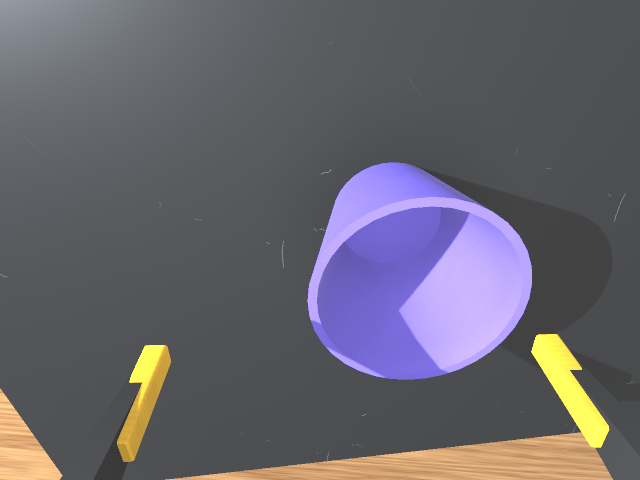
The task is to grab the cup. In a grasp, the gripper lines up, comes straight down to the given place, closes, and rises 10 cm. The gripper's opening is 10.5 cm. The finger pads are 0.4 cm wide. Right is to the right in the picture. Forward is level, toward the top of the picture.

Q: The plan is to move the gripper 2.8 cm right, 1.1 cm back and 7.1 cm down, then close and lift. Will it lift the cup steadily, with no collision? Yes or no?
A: Yes

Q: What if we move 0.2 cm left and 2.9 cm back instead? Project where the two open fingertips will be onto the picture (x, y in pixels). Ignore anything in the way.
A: (177, 420) and (505, 410)

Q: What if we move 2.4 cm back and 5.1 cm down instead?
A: (213, 309) and (465, 302)

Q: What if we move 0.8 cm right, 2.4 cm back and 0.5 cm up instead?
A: (206, 423) and (548, 413)

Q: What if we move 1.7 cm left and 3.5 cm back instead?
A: (135, 433) and (457, 424)
